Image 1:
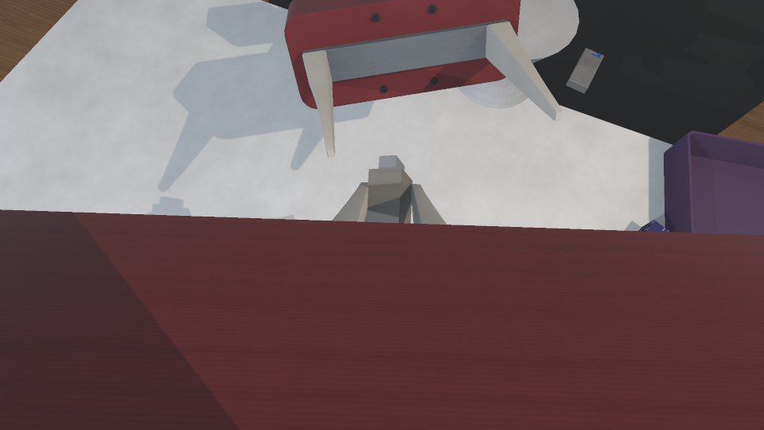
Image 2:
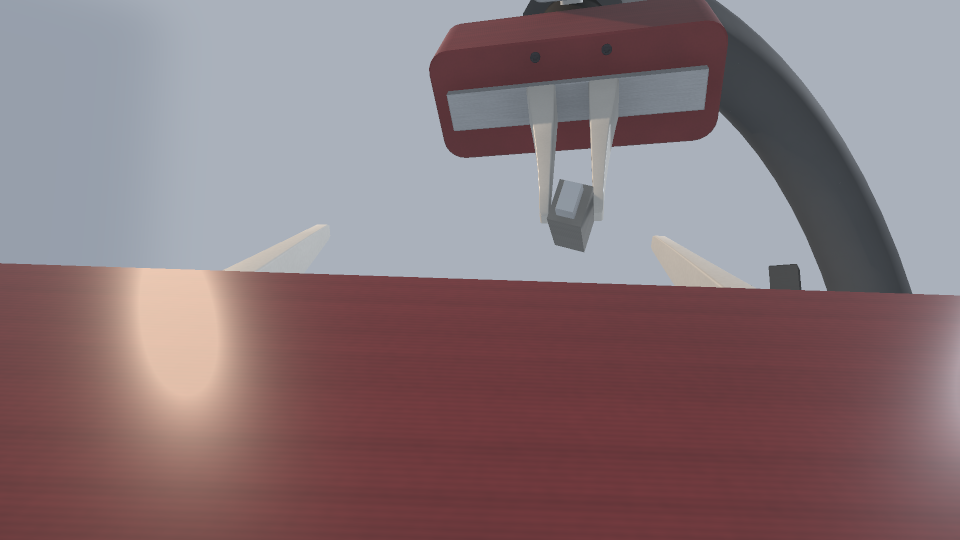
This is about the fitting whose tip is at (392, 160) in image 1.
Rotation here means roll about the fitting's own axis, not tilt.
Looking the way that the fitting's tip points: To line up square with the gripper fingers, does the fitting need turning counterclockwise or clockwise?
clockwise

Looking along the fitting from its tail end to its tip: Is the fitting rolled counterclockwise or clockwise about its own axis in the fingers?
counterclockwise

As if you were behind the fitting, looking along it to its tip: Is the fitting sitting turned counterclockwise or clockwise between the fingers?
counterclockwise
